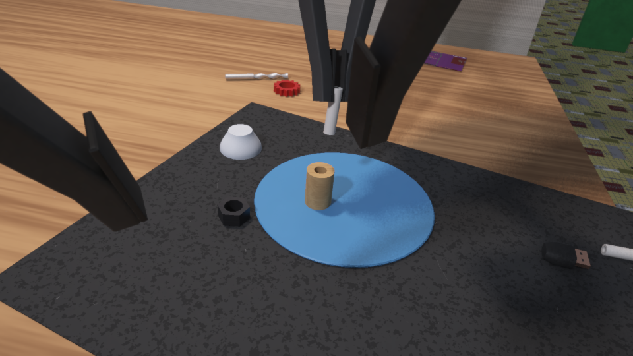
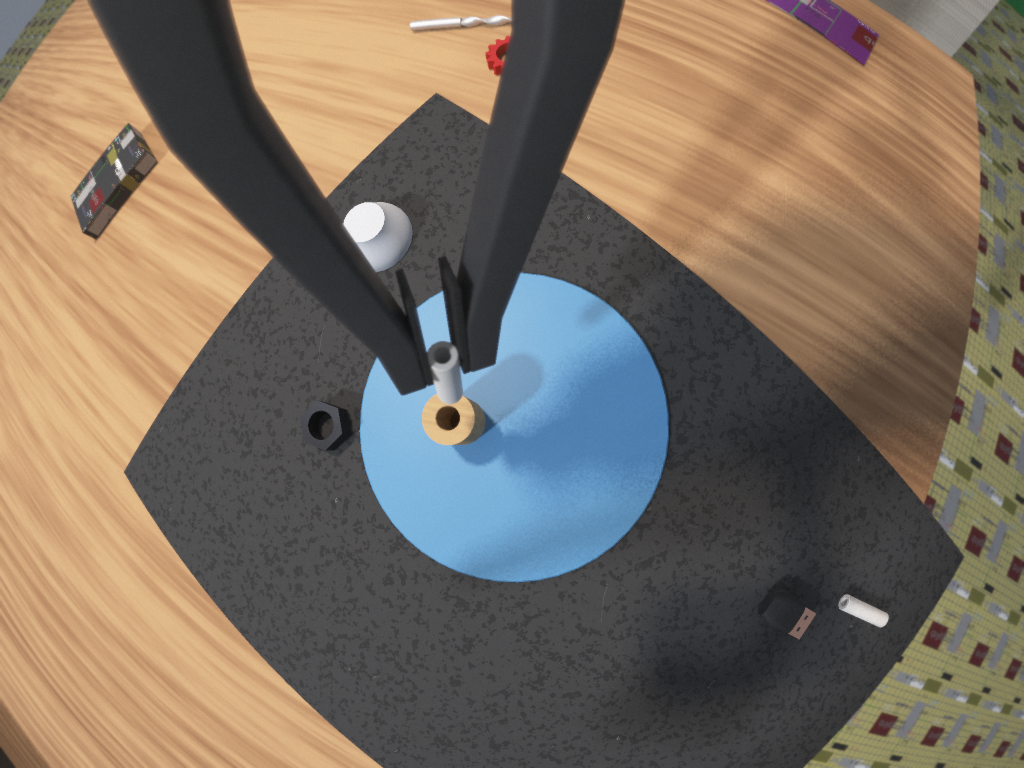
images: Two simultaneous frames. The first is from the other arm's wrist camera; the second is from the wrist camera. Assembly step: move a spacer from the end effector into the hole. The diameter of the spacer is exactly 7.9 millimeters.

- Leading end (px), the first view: x=329, y=133
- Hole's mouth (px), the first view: x=320, y=169
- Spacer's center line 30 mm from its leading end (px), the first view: x=336, y=89
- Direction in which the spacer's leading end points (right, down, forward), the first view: [-0.15, 0.91, 0.38]
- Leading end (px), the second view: x=450, y=391
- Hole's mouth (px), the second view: x=447, y=418
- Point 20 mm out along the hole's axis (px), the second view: x=434, y=414
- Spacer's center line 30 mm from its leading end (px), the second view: x=442, y=357
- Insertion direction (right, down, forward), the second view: [0.09, 0.14, 0.99]
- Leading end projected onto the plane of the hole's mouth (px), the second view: x=464, y=399
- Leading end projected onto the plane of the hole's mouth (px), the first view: x=326, y=163
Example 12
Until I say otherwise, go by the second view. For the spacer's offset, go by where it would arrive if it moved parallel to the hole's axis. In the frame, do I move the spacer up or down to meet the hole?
down
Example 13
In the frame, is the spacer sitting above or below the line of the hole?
Above
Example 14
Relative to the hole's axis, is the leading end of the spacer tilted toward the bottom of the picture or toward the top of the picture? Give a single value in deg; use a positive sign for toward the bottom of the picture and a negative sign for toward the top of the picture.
11
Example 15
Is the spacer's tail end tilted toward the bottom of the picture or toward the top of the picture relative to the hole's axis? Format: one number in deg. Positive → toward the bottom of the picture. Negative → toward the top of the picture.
-11
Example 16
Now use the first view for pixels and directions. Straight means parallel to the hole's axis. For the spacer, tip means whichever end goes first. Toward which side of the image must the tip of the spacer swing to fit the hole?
Right
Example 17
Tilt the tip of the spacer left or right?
Right
